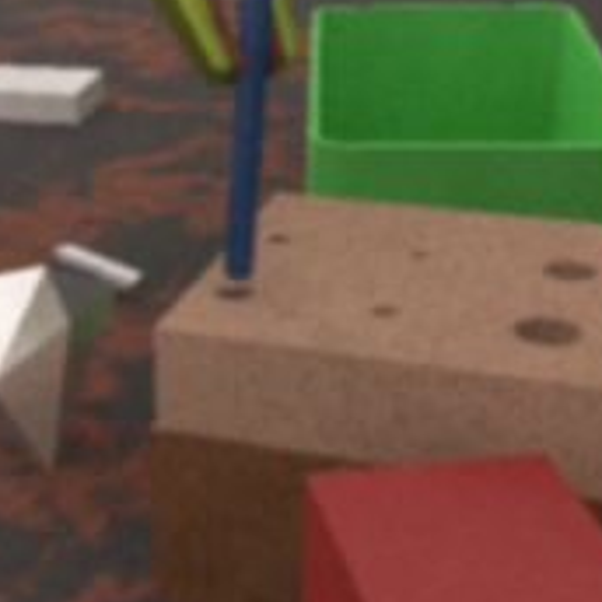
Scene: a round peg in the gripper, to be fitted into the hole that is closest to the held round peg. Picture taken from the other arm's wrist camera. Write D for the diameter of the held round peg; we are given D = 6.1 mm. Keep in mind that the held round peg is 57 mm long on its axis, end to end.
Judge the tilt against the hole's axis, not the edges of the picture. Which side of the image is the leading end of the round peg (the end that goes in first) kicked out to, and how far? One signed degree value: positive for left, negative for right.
3.3°
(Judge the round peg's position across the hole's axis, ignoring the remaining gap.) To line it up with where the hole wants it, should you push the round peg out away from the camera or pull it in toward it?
Pull in
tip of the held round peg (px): (238, 277)
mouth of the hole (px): (233, 292)
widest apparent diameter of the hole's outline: 37 px
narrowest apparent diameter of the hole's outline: 15 px
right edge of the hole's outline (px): (252, 292)
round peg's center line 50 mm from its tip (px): (255, 15)
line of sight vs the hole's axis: 67.0 degrees
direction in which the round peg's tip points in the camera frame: [-0.02, 0.86, 0.51]
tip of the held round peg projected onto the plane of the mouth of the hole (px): (238, 286)
